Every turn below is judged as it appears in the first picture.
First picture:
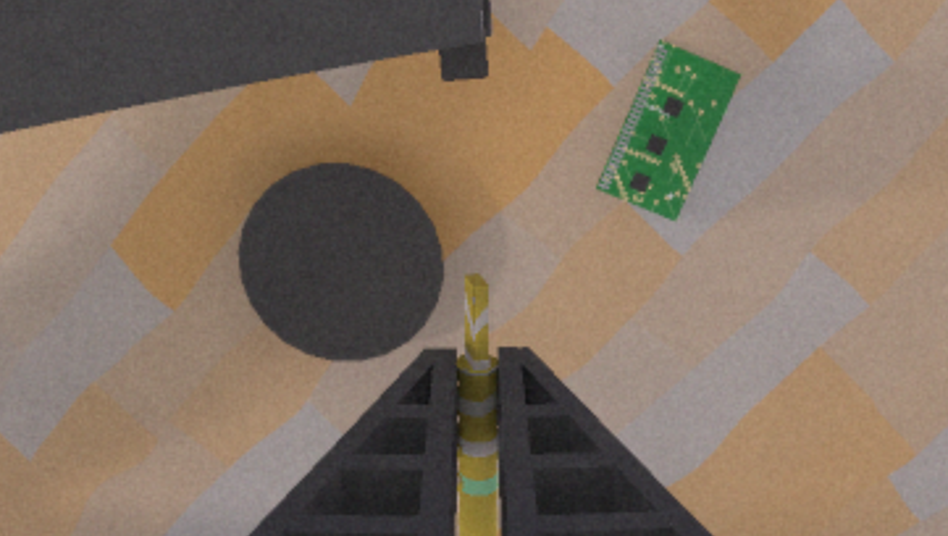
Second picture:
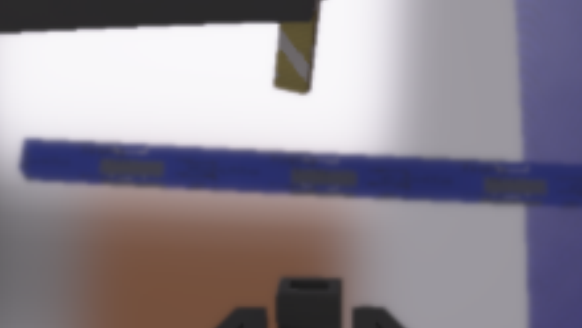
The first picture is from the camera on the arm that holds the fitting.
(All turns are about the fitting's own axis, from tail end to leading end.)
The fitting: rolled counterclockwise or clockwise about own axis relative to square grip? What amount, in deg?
counterclockwise, 17°
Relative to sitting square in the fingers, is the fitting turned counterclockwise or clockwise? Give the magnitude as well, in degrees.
counterclockwise, 17°
